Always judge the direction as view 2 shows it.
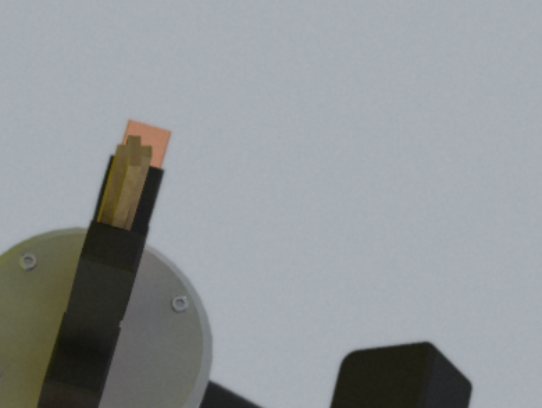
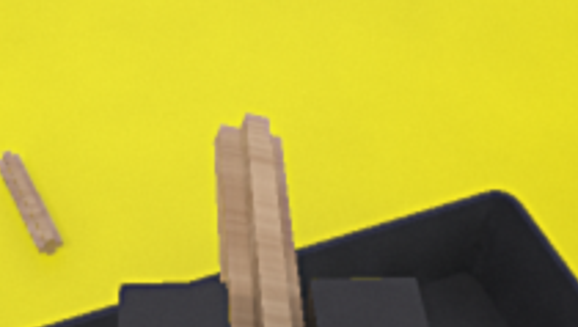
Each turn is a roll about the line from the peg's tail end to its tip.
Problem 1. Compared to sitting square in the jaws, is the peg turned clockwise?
yes
